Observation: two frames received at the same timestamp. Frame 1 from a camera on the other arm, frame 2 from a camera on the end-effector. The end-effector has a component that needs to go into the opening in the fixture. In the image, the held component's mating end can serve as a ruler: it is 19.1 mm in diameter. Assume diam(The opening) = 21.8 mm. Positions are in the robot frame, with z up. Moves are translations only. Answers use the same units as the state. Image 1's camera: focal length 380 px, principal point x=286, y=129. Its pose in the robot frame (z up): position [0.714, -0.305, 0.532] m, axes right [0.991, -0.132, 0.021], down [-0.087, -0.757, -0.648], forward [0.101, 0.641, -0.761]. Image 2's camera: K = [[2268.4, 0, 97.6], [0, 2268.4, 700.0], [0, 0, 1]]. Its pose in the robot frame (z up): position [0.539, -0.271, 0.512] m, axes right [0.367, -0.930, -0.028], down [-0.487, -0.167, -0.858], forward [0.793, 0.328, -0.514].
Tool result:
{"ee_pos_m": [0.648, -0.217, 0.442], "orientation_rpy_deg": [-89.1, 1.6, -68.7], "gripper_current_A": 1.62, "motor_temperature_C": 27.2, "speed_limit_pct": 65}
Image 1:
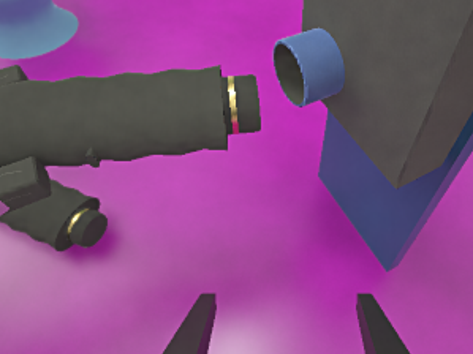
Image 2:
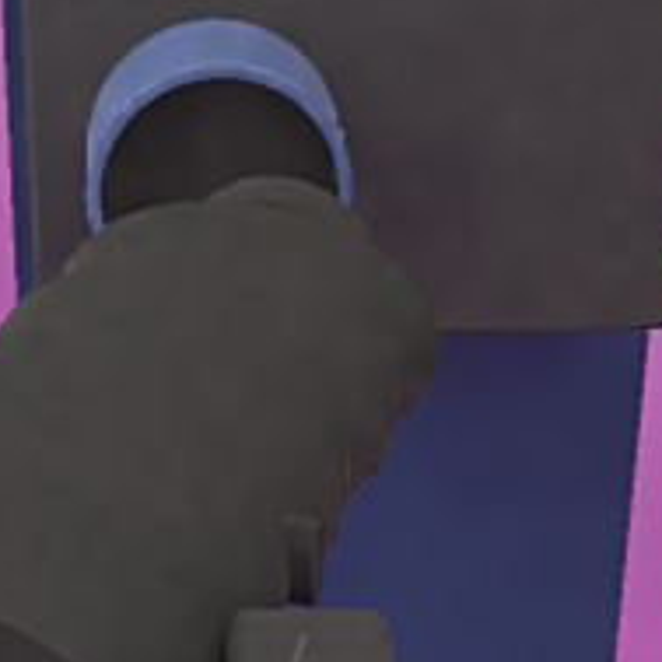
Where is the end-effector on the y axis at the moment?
-0.217 m
